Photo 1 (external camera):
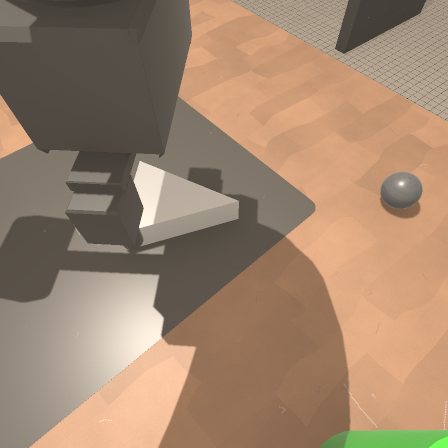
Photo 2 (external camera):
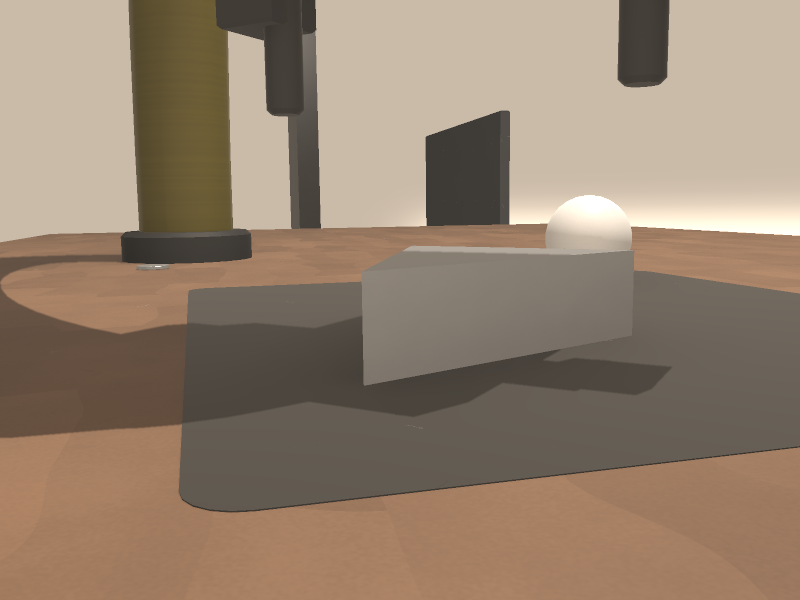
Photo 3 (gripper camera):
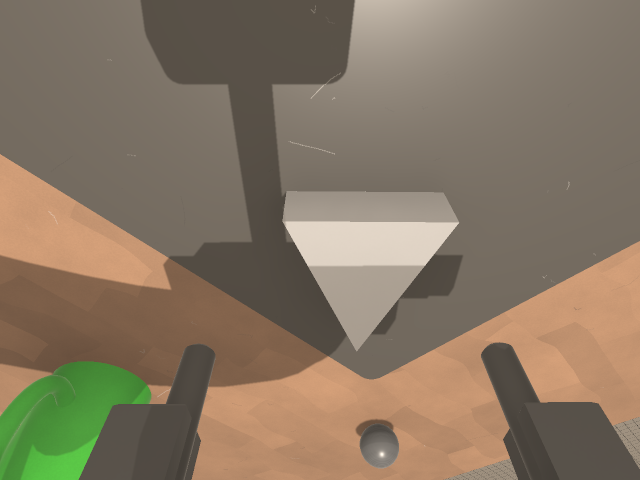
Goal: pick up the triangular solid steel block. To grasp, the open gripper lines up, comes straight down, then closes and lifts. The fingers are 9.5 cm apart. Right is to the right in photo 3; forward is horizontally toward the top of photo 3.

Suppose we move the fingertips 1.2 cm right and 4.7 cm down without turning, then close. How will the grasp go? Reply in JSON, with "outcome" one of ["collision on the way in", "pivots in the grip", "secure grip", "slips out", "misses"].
{"outcome": "secure grip"}

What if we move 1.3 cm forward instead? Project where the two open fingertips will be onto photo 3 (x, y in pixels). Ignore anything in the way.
(210, 328) and (489, 327)

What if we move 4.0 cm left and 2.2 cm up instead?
(74, 409) and (377, 408)
